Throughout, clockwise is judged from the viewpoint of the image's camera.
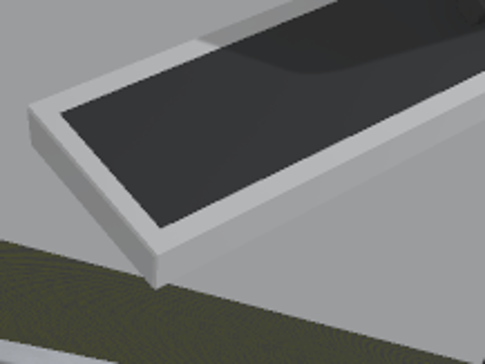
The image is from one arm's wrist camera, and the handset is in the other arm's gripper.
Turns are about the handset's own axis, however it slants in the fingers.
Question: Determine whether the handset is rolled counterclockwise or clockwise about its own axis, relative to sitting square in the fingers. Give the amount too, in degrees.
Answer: Counterclockwise, 15.2°

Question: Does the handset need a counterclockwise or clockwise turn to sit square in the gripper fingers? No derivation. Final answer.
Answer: Clockwise
